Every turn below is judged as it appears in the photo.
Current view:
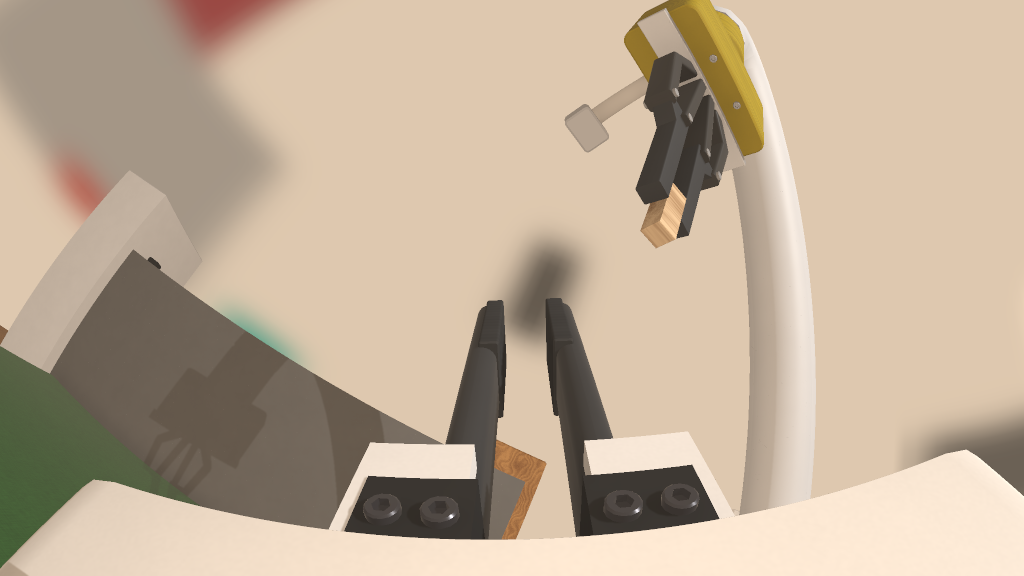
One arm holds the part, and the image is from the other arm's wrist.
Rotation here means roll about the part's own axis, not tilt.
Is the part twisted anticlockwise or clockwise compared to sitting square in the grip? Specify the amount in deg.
Anticlockwise, 12°
